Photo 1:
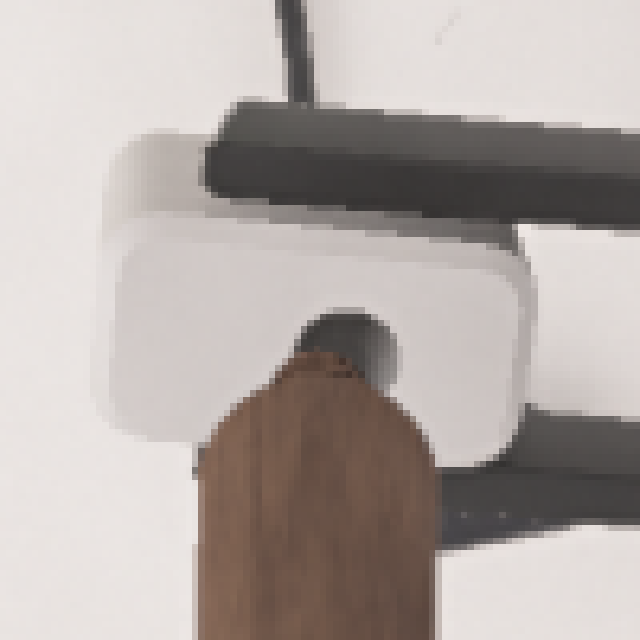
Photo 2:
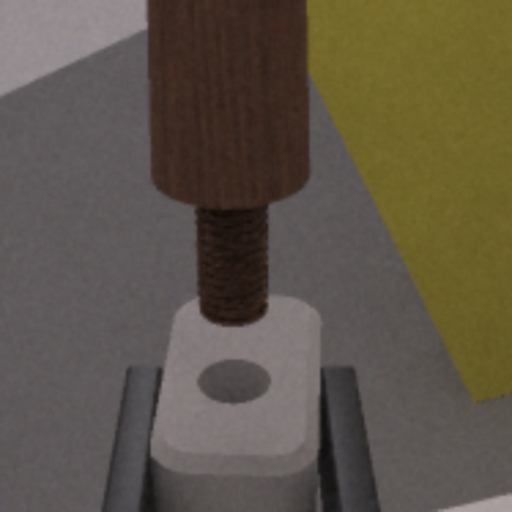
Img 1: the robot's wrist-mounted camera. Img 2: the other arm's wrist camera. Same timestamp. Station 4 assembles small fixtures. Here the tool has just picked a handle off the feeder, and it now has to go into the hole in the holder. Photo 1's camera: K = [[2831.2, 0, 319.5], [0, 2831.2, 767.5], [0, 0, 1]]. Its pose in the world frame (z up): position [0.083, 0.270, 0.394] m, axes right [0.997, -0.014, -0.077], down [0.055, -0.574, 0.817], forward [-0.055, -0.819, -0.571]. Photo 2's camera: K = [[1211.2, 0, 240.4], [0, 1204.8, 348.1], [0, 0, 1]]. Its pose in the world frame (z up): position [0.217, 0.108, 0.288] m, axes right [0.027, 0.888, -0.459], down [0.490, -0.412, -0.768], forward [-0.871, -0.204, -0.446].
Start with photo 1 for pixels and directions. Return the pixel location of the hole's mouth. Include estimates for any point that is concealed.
(346, 361)
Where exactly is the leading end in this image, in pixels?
(318, 398)
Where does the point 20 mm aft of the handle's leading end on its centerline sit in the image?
(317, 483)
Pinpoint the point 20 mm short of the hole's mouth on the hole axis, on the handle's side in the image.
(357, 439)
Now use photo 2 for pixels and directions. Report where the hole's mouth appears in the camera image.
(234, 381)
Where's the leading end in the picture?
(233, 309)
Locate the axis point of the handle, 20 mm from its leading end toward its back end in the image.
(230, 180)
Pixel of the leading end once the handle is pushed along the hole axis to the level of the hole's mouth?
(234, 368)
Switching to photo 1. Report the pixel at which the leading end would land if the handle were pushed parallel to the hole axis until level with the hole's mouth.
(313, 359)
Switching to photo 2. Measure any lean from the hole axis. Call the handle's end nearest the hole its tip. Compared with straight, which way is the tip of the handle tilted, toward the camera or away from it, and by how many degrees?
Toward the camera, 2.4°
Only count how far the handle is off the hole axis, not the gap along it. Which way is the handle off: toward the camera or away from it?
Away from the camera, 3.1 mm.
